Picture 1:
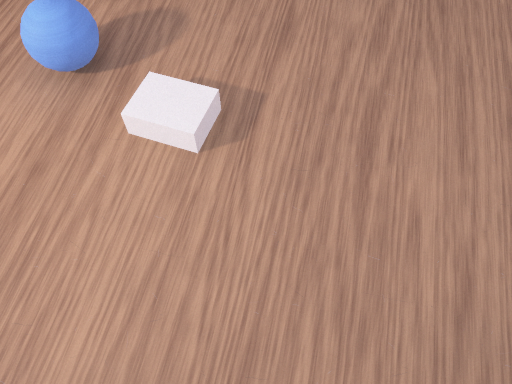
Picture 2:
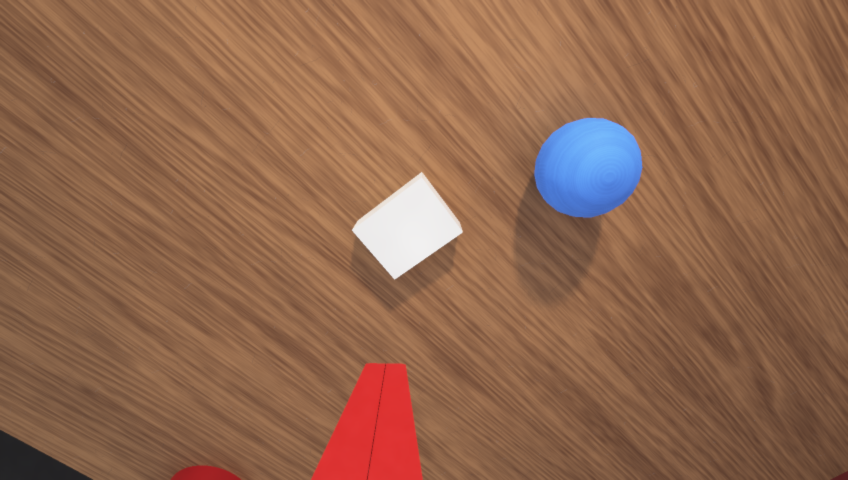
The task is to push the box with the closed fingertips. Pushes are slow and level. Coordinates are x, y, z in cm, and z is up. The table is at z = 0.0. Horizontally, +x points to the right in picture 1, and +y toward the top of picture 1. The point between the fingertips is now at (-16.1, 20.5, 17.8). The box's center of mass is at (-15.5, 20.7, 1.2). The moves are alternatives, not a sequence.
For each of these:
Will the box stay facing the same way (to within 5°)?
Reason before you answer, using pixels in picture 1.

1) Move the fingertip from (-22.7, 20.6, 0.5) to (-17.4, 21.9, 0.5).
Center of mass: (173, 111)
Path: (89, 119) to (154, 107)
Looking along the push, its line passes 1.5 cm left of the center of mass.
Pushing on the left turns it clockwise.
Answer: No

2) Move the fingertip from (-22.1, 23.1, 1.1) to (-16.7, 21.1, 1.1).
Center of mass: (173, 111)
Path: (99, 92) to (160, 109)
Looking along the push, its line passes 0.1 cm right of the center of mass.
That leaves almost no lever to turn it.
Answer: Yes

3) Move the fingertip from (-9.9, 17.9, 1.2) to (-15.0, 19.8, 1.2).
Center of mass: (173, 111)
Path: (240, 137) to (178, 120)
Looking along the push, its line passes 0.7 cm left of the center of mass.
Pushing on the left turns it clockwise.
Answer: No

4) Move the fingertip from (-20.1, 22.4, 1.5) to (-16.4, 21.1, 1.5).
Center of mass: (173, 111)
Path: (120, 94) to (162, 106)
The line of the push goes through the center of mass.
That leaves almost no lever to turn it.
Answer: Yes

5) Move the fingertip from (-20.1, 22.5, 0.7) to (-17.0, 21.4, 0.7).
Center of mass: (173, 111)
Path: (123, 100) to (157, 109)
Looking along the push, its line passes 0.1 cm left of the center of mass.
That leaves almost no lever to turn it.
Answer: Yes

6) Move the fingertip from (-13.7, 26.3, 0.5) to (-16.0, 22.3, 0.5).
Center of mass: (173, 111)
Path: (200, 70) to (171, 103)
Looking along the push, its line passes 1.2 cm right of the center of mass.
Pushing on the right turns it counterclockwise.
Answer: No
